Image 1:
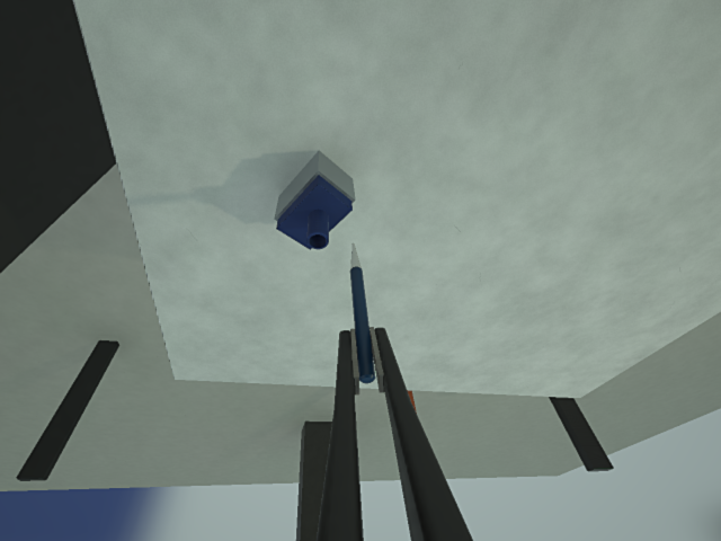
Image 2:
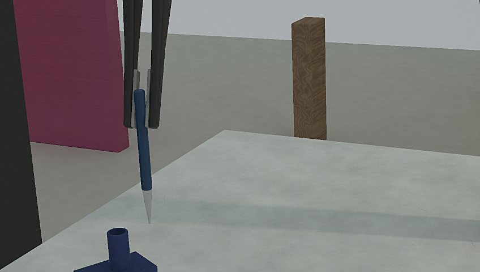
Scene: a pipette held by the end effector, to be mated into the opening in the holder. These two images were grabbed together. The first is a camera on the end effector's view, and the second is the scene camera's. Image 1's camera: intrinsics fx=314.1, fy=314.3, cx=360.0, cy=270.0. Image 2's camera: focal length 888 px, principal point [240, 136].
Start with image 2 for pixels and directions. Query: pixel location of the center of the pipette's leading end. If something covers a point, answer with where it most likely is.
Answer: [149, 223]
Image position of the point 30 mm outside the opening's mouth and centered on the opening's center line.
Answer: [113, 194]
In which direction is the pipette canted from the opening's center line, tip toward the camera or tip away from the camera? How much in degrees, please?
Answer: 0°
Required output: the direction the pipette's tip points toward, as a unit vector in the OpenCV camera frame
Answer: [0.04, 0.95, 0.30]
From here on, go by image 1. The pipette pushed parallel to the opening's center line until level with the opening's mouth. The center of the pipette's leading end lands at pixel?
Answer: [352, 237]
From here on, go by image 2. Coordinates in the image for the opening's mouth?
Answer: [117, 231]
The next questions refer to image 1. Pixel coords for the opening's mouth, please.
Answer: [317, 241]
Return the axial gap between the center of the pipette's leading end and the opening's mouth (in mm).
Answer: 7 mm
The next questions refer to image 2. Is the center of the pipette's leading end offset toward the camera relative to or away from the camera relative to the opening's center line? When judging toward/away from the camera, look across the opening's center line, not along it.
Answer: toward
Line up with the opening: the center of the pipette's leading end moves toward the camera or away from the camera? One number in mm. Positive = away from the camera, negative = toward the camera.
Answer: 7
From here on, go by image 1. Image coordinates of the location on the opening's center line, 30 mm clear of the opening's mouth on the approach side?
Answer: [317, 269]
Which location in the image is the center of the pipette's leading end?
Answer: [353, 243]
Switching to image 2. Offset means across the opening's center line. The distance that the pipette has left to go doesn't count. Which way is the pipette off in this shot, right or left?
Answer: It's off to the right.
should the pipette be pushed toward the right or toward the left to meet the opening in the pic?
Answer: toward the left
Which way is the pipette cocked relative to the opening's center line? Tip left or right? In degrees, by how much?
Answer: 0°
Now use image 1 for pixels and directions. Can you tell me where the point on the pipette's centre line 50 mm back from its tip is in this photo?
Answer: [358, 295]
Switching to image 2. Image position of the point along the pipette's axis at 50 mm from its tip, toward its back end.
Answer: [144, 161]
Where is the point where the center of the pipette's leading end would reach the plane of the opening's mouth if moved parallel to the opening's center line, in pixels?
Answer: [150, 231]
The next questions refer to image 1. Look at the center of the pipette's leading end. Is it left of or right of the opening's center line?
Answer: right
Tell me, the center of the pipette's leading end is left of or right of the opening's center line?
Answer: right
